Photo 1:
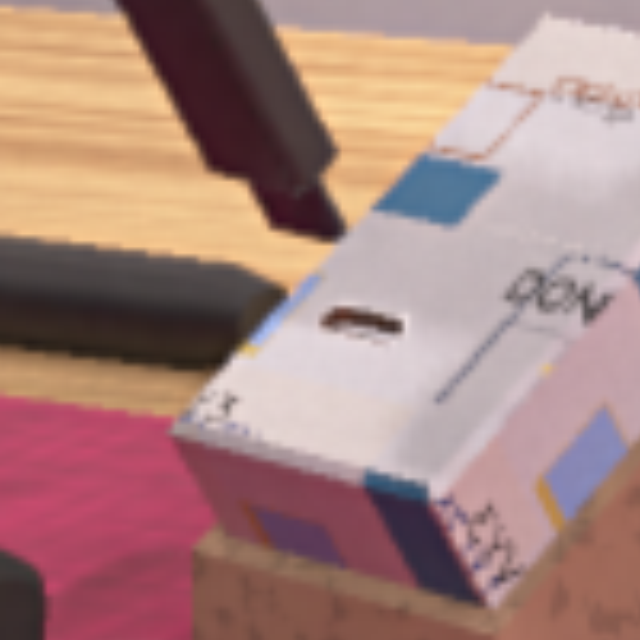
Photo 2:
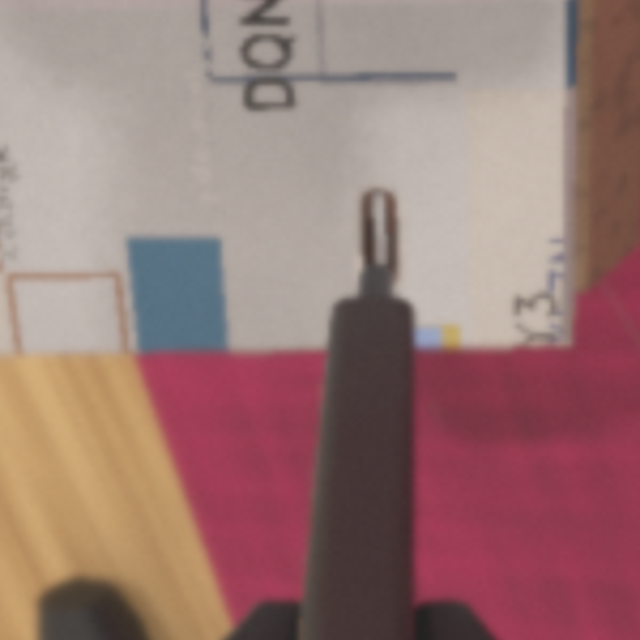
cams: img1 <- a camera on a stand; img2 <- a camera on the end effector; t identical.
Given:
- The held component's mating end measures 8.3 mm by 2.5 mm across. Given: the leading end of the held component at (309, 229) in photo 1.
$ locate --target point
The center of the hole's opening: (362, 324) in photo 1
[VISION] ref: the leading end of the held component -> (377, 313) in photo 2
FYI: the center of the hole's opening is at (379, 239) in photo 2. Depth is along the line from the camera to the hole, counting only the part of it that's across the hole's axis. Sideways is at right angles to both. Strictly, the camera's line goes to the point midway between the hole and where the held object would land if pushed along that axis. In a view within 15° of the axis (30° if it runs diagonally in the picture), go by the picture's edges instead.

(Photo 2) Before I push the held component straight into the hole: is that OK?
Yes. It's lined up and straight, so guide it straight in.

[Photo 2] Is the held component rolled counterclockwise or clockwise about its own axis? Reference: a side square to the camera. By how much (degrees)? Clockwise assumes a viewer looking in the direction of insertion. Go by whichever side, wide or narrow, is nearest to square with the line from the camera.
3.2° counterclockwise
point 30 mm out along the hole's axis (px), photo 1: (211, 44)
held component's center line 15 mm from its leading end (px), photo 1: (233, 87)
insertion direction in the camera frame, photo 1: [0.30, 0.74, 0.61]
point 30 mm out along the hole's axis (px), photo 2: (366, 487)
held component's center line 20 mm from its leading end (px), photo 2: (367, 493)
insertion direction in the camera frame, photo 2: [0.00, -0.40, 0.92]
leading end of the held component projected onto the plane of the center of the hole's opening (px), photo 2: (380, 239)
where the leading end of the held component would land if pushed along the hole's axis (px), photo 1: (361, 325)
